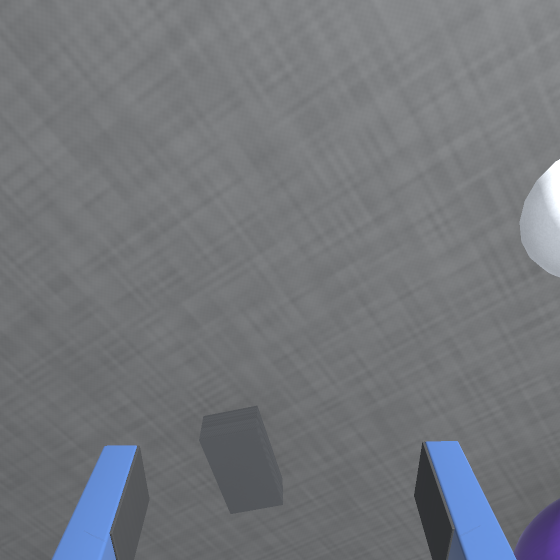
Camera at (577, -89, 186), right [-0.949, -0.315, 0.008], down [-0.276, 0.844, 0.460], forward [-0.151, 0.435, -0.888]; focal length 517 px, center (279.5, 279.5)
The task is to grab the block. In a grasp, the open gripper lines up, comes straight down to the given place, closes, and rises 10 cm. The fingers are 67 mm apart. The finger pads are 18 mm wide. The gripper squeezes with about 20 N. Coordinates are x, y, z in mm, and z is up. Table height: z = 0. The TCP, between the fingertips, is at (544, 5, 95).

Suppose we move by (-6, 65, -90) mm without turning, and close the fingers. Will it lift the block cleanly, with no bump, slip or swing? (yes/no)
yes
